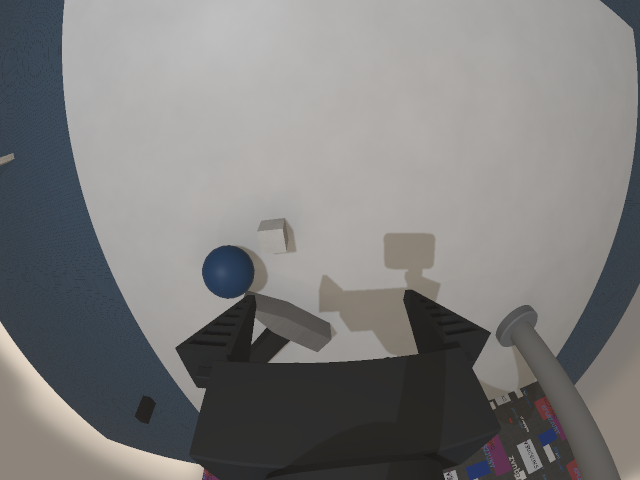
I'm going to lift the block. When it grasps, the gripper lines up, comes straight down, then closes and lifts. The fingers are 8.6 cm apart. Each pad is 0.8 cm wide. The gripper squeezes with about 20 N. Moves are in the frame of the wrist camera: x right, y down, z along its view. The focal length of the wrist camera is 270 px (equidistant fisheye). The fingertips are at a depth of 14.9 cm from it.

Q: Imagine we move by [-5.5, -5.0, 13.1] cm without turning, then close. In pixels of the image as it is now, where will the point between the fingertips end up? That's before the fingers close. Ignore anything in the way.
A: [273, 224]

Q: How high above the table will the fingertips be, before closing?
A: 0.8 cm

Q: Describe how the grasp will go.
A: It's held firmly, and lifts cleanly.

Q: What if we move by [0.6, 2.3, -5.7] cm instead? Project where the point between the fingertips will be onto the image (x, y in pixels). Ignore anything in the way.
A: [351, 388]

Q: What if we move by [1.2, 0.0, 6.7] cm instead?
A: [342, 281]

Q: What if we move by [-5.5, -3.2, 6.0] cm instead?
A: [257, 241]

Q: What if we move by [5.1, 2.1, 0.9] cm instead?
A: [410, 325]
